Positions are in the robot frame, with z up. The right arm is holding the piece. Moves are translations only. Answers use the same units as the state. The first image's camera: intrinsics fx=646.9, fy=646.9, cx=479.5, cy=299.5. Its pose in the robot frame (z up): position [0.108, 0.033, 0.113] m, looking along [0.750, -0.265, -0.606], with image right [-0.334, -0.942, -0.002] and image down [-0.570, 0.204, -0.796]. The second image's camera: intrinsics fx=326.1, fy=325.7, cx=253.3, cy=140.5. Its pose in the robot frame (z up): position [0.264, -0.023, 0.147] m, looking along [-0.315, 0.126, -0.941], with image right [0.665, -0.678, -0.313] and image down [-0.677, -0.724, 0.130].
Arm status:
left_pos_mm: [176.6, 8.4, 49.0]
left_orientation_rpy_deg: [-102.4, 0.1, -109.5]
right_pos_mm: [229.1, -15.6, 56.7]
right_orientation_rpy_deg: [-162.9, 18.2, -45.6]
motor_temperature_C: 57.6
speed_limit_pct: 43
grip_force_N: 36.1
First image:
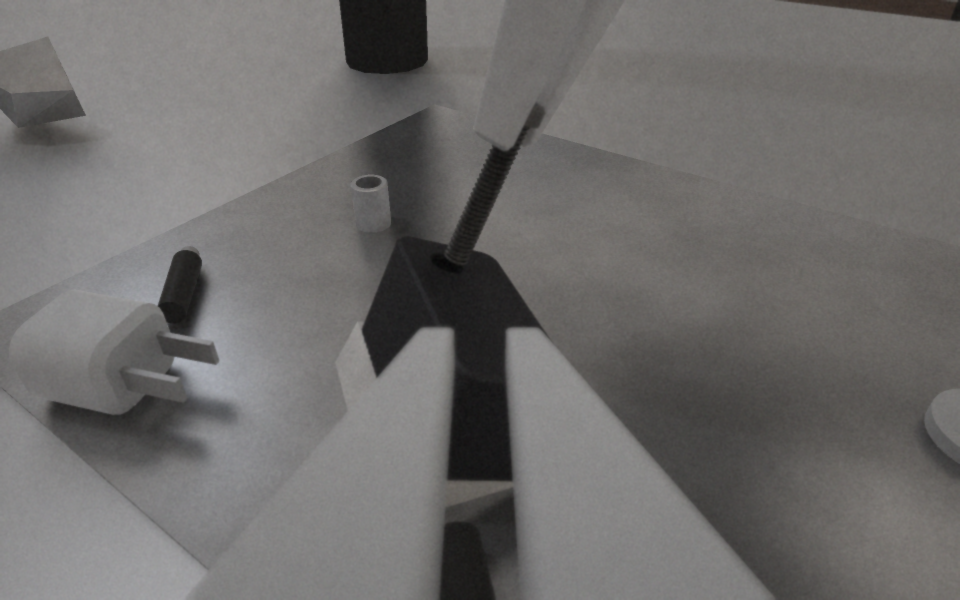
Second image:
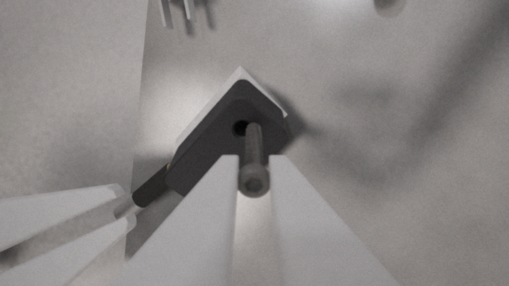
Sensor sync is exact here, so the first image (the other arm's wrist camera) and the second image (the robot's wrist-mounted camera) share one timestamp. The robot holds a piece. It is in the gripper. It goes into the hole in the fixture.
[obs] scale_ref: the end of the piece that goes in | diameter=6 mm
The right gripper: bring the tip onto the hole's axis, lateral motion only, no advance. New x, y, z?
[226.2, -12.7, 58.1]

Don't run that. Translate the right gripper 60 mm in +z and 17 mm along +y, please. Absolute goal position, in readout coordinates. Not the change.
[229.1, 1.4, 116.7]
